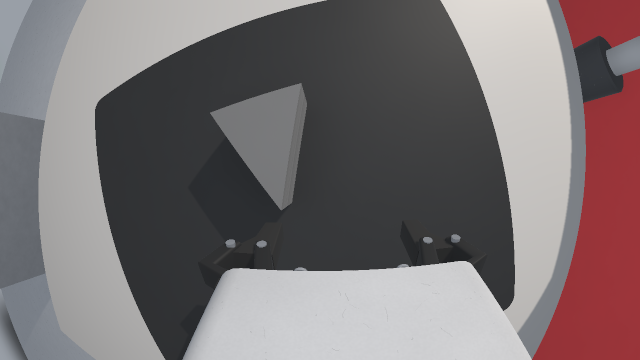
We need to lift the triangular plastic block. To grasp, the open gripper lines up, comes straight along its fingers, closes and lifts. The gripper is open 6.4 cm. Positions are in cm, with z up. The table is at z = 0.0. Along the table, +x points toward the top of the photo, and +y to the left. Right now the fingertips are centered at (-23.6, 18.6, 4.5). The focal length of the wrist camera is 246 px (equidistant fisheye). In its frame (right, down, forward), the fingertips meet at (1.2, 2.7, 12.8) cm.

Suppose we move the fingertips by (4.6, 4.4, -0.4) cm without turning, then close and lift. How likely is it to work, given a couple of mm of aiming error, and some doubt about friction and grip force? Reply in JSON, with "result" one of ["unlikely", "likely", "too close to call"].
{"result": "too close to call"}

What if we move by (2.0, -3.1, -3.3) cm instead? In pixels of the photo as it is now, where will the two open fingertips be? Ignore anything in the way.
(337, 190) and (429, 189)

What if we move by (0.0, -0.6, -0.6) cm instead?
(296, 229) and (408, 226)
